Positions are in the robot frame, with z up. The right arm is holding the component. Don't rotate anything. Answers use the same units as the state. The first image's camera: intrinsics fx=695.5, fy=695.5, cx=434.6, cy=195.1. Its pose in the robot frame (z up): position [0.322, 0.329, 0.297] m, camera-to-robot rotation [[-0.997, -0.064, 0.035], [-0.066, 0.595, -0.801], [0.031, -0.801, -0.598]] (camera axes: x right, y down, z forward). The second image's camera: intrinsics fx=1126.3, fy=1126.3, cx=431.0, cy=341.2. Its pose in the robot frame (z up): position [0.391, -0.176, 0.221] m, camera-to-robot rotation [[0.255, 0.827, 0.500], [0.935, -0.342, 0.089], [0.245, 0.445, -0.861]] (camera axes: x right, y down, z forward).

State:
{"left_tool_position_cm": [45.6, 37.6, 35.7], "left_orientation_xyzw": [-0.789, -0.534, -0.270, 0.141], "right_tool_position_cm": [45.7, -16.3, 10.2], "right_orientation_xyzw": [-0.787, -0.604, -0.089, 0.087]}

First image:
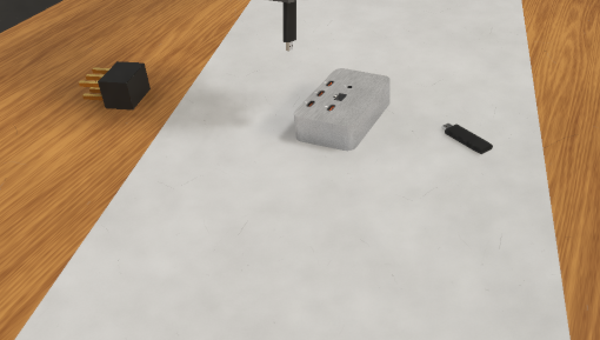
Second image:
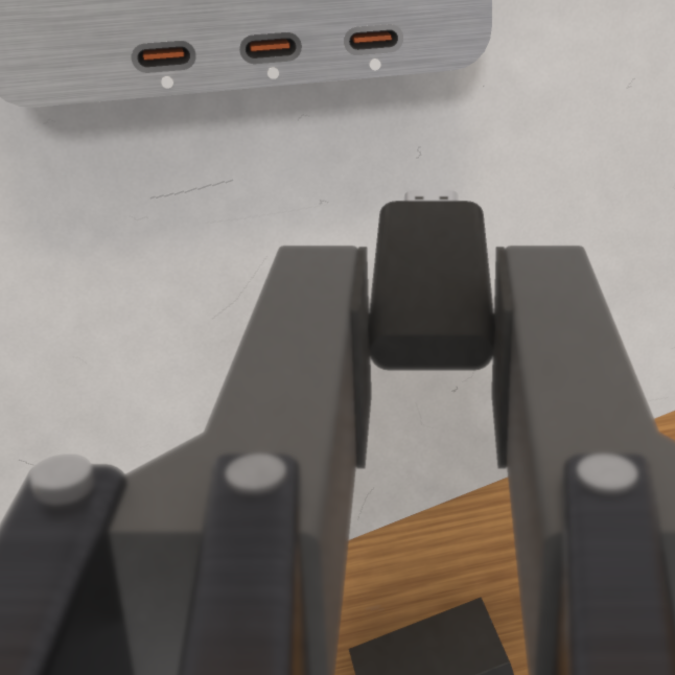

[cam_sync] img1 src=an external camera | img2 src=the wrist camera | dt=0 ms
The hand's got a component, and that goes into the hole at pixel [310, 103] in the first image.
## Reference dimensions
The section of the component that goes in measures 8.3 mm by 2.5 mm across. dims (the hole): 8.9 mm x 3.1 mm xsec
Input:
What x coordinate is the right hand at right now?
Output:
45.7 cm
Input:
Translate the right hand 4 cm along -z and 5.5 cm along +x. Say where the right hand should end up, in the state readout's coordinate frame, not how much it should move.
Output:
[51.2, -16.3, 6.2]
